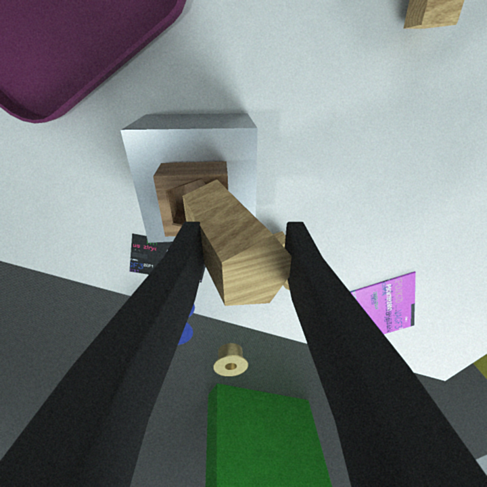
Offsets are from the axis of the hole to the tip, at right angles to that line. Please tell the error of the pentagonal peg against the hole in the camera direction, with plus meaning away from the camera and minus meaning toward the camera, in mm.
-4.9 mm

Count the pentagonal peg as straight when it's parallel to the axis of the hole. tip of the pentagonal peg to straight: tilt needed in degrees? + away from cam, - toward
-5°

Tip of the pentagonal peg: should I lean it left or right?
Right.

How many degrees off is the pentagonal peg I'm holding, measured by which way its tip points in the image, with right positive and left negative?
-17°

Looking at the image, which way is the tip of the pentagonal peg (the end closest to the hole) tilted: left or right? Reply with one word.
left

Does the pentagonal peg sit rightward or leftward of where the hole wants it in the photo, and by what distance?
Rightward, 9.5 mm

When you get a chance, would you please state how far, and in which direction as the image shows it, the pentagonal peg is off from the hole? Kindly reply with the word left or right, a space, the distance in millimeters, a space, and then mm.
right 9.5 mm

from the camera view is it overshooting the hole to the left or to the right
to the right
